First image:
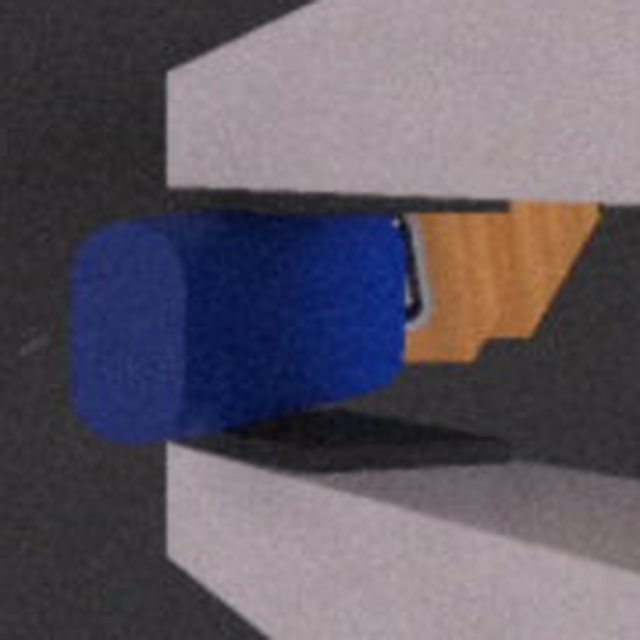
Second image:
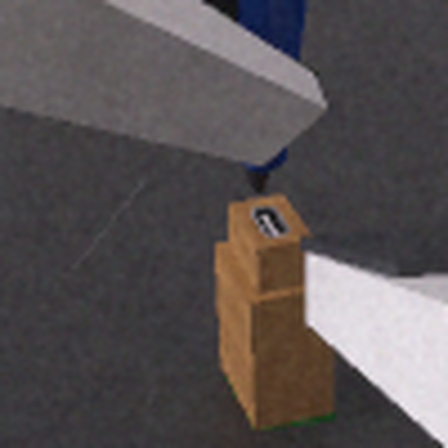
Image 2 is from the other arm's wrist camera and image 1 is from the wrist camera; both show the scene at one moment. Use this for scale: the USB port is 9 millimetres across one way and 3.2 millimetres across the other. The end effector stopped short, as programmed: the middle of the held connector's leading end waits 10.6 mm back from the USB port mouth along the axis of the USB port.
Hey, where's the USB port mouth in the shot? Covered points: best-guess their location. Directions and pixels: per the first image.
(396, 267)
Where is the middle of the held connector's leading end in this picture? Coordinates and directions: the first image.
(389, 292)
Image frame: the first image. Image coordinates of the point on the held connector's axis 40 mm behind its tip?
(158, 328)
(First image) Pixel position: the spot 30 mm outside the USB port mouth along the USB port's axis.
(261, 456)
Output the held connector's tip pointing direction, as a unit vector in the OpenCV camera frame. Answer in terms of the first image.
[0.42, 0.00, 0.91]
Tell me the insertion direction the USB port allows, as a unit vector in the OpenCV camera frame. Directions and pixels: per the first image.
[0.38, -0.37, 0.85]
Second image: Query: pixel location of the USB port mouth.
(269, 220)
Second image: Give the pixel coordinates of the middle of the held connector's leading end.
(253, 172)
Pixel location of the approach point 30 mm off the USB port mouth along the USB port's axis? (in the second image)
(263, 48)
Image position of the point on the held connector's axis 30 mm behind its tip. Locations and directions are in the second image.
(269, 33)
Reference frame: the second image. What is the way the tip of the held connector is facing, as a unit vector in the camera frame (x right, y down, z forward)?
[-0.08, 0.73, 0.68]
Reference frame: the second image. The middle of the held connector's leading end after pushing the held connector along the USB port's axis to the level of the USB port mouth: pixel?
(255, 232)
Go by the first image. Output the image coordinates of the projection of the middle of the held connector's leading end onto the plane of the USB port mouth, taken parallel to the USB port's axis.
(432, 231)
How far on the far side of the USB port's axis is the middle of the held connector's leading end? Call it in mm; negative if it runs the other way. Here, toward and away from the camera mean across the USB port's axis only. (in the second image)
-3.6
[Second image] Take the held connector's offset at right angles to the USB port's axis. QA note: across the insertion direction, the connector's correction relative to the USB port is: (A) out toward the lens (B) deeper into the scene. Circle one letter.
B
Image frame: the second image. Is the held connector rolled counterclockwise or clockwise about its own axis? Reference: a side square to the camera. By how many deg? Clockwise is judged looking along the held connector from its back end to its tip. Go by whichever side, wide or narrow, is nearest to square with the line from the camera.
Hard to tell from this view: probably between 1 degree counterclockwise and 41 degrees counterclockwise. I'd look again from closer, or from another side.
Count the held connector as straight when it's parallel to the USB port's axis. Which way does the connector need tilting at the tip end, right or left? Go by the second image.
Right
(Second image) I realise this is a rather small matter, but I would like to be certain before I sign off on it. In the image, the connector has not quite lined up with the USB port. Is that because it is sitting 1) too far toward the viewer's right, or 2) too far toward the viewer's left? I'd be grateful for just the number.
2
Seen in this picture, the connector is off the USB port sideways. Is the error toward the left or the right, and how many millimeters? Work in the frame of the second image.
Toward the left, 2.3 mm
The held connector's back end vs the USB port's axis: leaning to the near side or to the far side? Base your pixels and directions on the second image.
near side
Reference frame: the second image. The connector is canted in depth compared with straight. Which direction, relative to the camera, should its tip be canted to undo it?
Toward the camera
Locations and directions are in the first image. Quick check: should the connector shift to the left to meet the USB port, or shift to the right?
It should shift to the left.
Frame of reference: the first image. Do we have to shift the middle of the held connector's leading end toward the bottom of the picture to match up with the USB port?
yes
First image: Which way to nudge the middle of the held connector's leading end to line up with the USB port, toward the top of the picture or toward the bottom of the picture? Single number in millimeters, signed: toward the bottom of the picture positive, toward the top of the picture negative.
+3.3
